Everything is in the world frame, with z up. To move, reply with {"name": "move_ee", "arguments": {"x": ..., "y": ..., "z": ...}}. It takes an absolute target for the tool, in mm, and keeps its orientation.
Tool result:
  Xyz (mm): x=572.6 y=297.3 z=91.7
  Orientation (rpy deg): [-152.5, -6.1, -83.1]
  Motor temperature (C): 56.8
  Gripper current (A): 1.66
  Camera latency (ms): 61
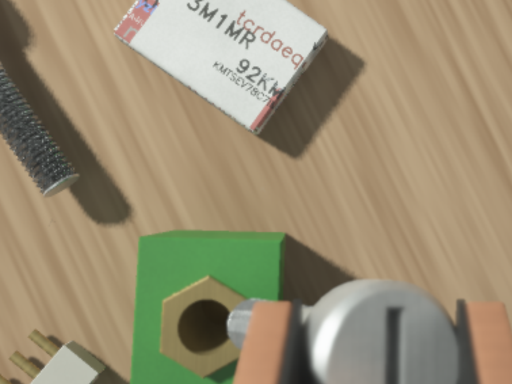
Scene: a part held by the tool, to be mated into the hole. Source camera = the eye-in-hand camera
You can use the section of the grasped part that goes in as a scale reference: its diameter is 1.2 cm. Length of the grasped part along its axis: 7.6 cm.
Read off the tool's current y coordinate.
297.3
